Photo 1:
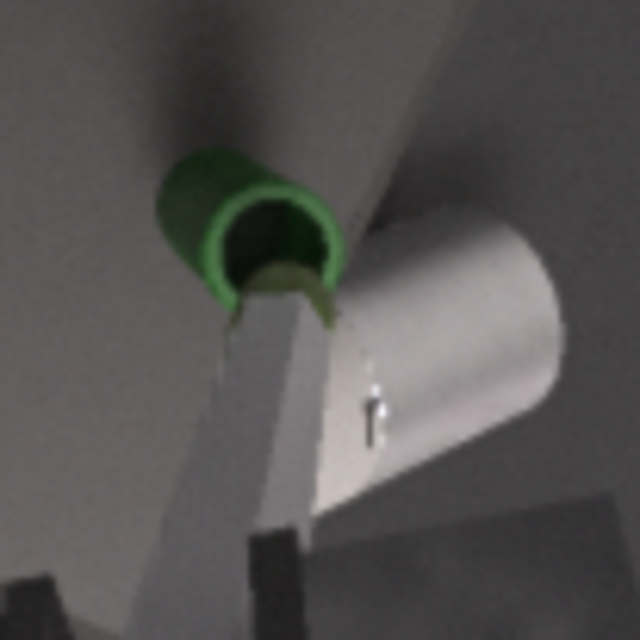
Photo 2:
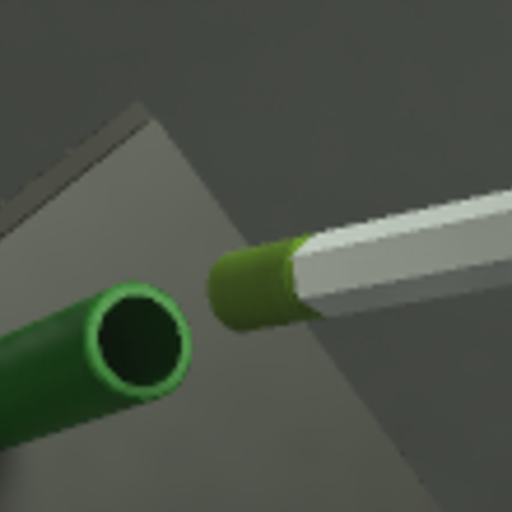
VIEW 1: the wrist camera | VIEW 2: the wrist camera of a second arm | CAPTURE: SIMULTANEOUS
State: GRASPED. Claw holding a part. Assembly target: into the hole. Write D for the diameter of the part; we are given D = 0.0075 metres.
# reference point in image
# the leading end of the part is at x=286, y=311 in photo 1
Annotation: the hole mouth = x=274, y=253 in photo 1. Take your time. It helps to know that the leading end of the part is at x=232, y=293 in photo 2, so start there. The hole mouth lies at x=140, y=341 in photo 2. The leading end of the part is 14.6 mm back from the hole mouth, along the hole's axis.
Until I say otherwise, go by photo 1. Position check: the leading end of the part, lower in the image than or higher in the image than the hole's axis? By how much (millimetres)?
Lower, 2.7 mm
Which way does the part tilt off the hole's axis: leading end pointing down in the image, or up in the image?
Up
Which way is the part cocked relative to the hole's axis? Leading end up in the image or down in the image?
Up
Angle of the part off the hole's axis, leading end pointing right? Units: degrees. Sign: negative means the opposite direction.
11
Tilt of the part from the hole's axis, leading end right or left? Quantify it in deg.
Right, 11 degrees
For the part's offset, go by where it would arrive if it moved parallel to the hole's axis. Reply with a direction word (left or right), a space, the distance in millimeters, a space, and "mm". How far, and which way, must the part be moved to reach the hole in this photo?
right 1.3 mm
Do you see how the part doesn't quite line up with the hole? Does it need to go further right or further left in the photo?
It needs to go further right.
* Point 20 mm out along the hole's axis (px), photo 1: x=313, y=283
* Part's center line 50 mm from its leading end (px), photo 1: x=250, y=462
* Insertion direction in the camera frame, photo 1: [-0.15, 0.06, 0.99]
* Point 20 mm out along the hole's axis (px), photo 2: x=240, y=302
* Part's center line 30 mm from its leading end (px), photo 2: x=464, y=246
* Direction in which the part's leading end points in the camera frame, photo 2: [-0.66, 0.13, 0.74]
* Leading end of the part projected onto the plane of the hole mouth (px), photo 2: x=160, y=322
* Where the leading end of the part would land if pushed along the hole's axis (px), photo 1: x=259, y=286
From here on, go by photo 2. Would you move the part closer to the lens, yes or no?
Yes
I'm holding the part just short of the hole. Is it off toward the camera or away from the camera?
It's off away from the camera.
